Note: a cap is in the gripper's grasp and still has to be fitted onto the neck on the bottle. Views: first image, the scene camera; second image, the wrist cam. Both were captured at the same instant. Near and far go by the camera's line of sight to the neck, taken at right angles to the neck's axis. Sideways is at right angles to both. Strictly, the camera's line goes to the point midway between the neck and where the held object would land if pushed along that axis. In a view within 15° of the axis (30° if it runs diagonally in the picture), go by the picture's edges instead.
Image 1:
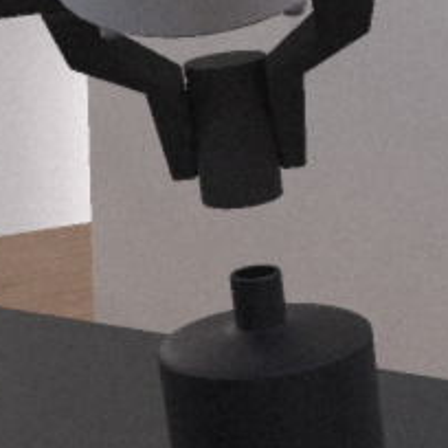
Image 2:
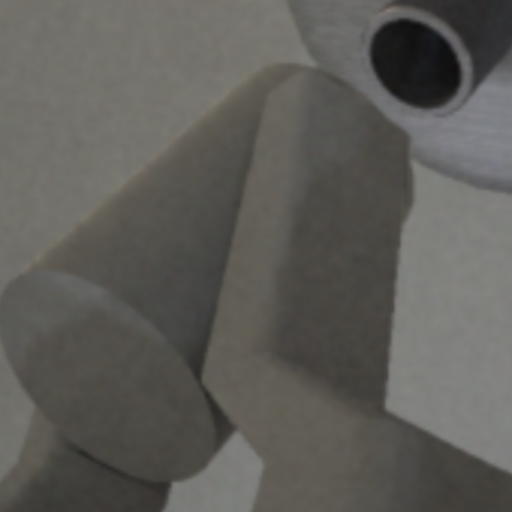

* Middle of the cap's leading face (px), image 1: (242,197)
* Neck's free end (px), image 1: (255,272)
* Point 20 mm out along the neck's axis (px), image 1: (243,183)
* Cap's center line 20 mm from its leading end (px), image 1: (230,107)
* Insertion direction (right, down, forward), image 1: [0.15, 0.96, 0.25]
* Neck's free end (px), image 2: (415,64)
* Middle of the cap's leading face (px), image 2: (318,157)
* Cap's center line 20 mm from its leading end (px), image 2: (184,296)
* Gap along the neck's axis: 16.7 mm
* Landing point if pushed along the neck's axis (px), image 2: (408,64)
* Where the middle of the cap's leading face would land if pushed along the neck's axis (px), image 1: (252,272)
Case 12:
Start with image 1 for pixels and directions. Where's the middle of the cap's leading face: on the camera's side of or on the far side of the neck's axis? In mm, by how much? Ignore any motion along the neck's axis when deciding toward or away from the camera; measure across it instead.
0.4 mm to the far side
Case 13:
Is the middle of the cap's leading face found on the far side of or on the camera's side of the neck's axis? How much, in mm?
0.4 mm to the far side
